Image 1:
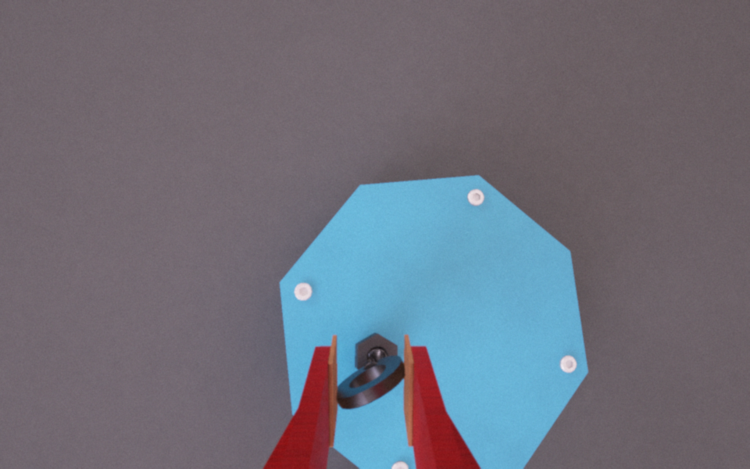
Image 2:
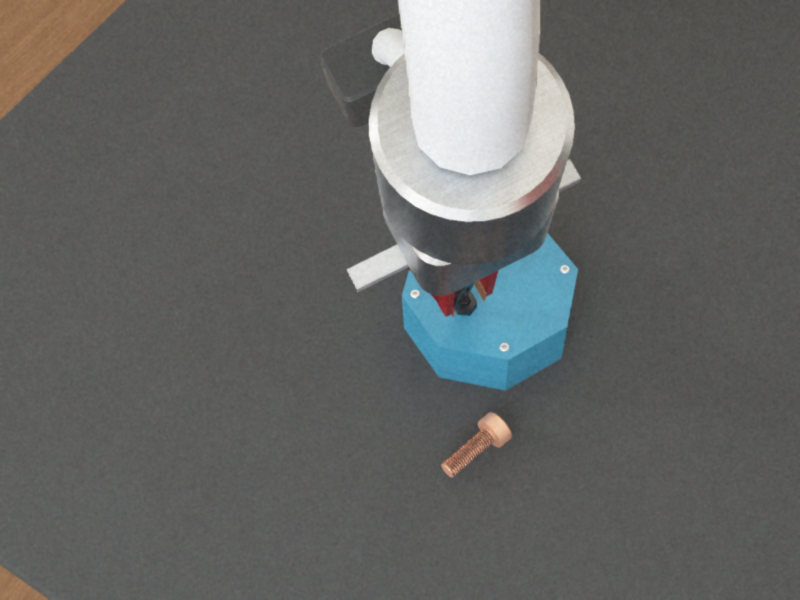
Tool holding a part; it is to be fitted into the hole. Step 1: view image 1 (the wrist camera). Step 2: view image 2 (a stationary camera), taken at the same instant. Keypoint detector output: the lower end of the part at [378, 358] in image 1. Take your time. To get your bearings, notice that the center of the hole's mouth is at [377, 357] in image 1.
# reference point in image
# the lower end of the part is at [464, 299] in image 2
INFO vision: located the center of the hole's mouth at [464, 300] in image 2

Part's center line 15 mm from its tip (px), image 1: [371, 377]
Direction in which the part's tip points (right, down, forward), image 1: [0.12, -0.15, 0.98]
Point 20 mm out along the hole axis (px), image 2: [465, 281]
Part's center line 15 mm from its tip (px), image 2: [462, 294]
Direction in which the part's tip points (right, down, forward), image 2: [0.16, 0.19, 0.97]
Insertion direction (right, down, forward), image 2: [0.04, 0.53, 0.85]
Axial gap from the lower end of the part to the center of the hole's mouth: 1 mm
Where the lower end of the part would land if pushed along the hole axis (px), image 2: [464, 300]
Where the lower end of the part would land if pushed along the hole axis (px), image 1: [377, 357]

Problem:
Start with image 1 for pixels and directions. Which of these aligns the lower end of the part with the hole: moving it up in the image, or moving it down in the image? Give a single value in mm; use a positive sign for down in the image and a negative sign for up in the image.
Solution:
0

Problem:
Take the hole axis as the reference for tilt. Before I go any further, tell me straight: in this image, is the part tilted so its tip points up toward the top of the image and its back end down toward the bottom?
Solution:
Yes
